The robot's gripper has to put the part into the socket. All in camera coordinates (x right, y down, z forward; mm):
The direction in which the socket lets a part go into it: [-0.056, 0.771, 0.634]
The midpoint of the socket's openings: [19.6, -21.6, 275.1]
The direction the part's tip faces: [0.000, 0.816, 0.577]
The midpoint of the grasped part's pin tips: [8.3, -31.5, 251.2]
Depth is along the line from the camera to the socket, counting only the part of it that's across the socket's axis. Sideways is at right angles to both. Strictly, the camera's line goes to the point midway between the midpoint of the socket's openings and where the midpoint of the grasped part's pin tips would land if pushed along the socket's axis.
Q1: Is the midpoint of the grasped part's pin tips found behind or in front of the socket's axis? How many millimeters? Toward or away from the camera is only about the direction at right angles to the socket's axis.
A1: 13.4 mm in front

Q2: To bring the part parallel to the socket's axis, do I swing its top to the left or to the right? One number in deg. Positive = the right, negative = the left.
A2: +4

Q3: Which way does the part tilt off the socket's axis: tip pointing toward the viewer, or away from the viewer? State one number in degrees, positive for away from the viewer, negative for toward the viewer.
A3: -4

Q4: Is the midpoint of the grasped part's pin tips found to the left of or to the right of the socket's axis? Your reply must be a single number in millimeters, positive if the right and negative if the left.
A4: -11.3
